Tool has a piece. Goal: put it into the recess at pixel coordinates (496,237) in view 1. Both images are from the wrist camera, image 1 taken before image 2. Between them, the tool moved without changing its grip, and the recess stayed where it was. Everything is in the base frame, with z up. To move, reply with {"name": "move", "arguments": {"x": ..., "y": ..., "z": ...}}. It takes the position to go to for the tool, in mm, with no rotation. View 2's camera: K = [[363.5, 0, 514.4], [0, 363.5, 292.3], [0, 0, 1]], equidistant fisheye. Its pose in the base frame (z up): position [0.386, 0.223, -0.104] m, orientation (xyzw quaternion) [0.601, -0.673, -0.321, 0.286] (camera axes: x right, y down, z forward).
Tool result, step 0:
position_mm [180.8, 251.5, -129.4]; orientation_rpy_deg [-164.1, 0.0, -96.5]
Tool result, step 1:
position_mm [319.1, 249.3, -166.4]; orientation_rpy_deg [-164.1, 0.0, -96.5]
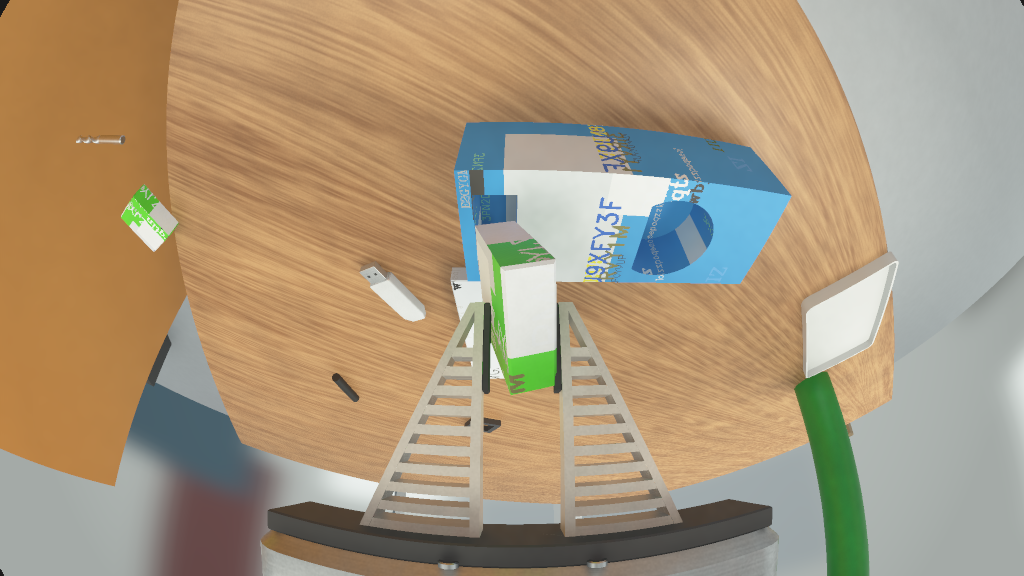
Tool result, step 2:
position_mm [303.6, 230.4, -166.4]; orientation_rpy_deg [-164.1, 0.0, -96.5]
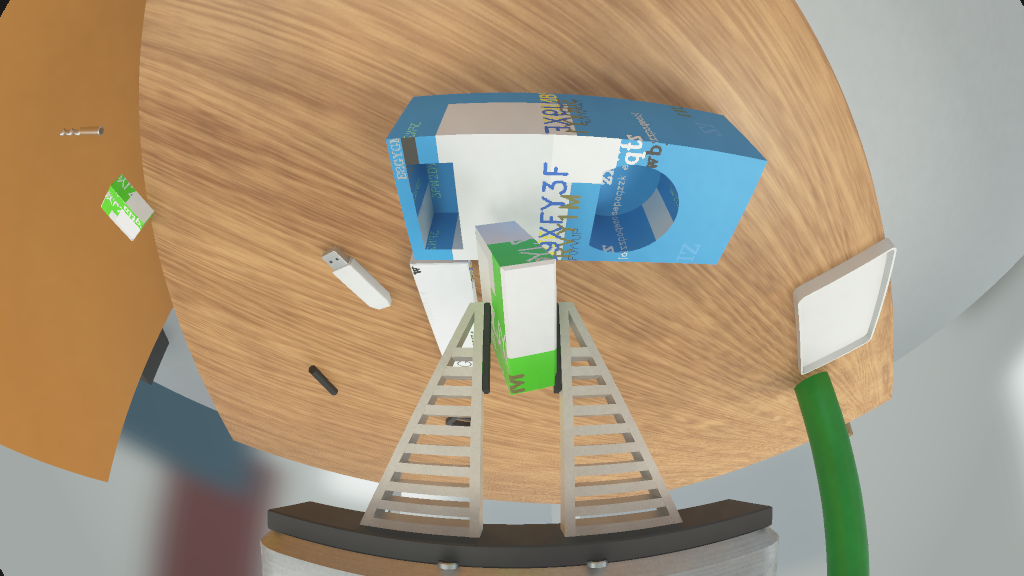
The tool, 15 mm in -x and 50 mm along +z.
{"name": "move", "arguments": {"x": 288.6, "y": 230.4, "z": -116.4}}
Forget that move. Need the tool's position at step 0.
[180.8, 251.5, -129.4]
